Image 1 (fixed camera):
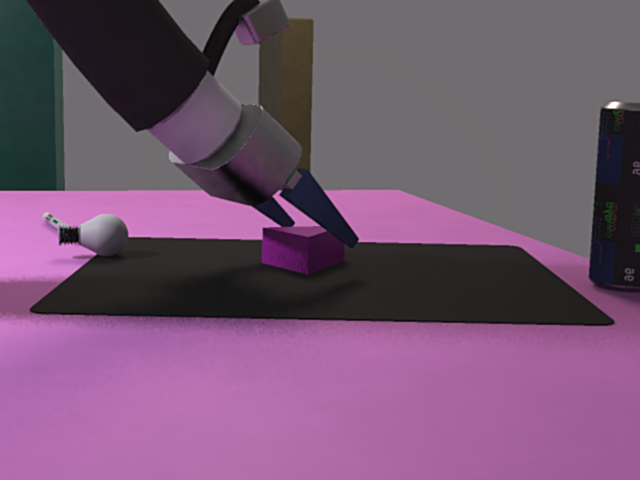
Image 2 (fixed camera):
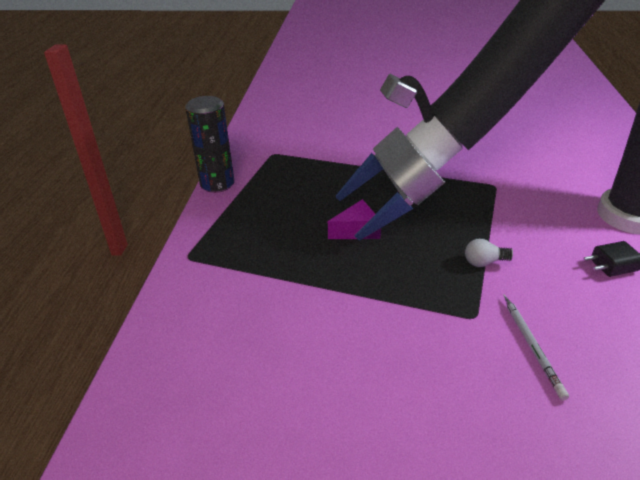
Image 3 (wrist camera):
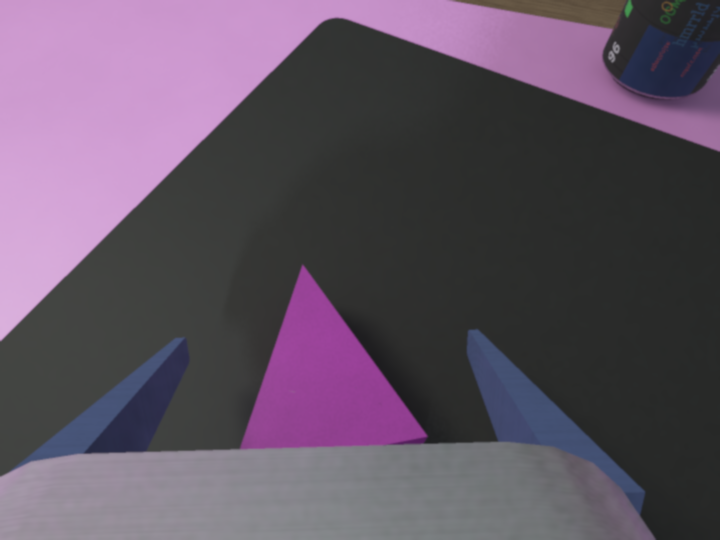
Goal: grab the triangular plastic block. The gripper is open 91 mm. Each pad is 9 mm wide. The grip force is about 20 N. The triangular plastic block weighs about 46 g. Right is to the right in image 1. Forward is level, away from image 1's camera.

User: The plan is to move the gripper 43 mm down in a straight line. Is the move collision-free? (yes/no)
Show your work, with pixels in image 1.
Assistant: Path of the gripper's tip: (321, 235) to (320, 288)
Height above the table: 24 mm to -19 mm
After 21 mm, a finger hits the table at (288, 255).
Answer: no
